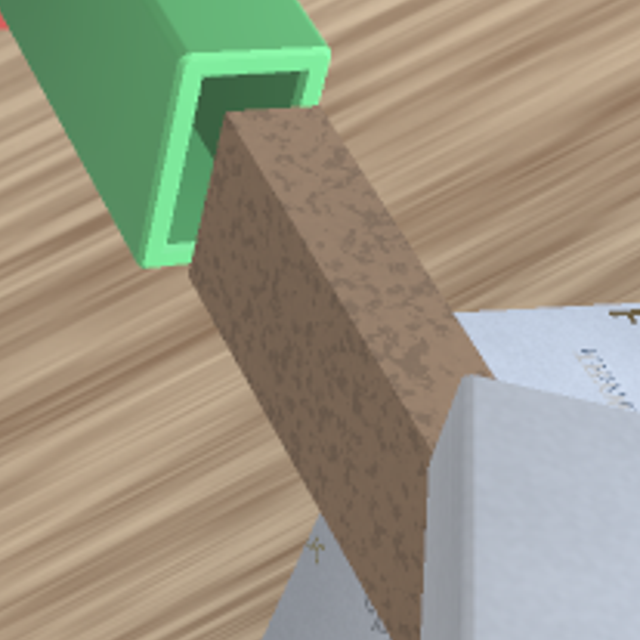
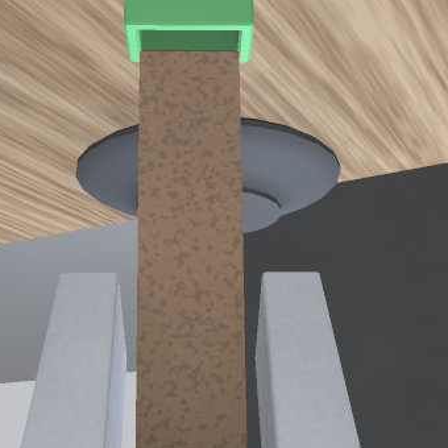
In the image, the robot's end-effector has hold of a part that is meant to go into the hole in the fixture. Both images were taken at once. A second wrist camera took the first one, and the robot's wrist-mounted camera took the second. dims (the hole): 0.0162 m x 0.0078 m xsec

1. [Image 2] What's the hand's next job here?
It's lined up and straight, so slide it straight in.
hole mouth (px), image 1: (234, 164)
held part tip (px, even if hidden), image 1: (248, 186)
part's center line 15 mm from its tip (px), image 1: (330, 322)
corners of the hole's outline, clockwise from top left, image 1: (205, 81), (302, 75), (260, 238), (168, 248)
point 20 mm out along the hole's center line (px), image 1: (343, 346)
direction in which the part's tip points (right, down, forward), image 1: [-0.48, -0.74, 0.46]
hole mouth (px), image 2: (189, 44)
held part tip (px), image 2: (189, 59)
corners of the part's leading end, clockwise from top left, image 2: (144, 49), (234, 49), (232, 68), (146, 68)
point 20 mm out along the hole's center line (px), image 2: (189, 157)
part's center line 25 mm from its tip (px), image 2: (190, 203)
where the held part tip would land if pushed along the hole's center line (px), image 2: (189, 44)
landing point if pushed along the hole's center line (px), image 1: (234, 163)
